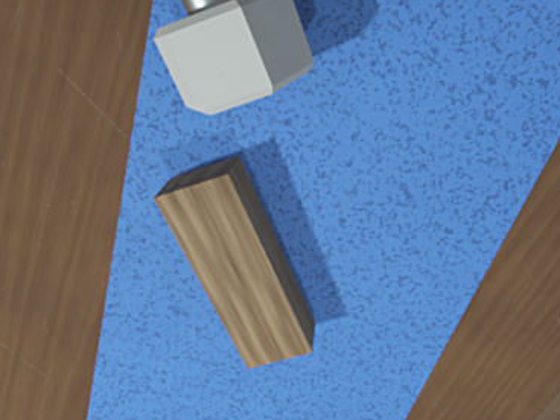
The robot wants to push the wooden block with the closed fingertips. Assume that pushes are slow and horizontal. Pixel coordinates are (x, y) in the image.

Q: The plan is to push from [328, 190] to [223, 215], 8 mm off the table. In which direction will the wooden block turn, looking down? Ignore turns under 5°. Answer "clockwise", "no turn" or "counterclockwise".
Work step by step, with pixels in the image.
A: In the image, it goes mostly left.
The center of mass is at [243, 268]. Projected to the push's height, it's at [245, 263].
The push's line passes above the center of mass.
Pushing left, above the center of mass, turns it counterclockwise.
Answer: counterclockwise
